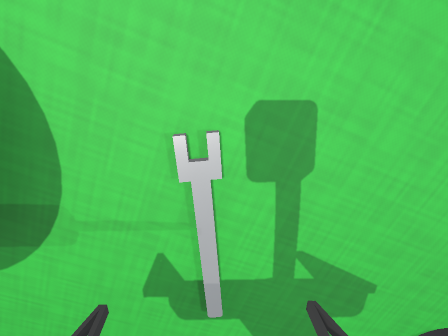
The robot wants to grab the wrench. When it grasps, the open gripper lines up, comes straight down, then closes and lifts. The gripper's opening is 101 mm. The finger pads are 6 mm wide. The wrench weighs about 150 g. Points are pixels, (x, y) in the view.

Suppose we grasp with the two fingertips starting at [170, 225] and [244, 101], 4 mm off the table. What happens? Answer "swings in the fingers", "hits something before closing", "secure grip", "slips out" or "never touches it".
secure grip
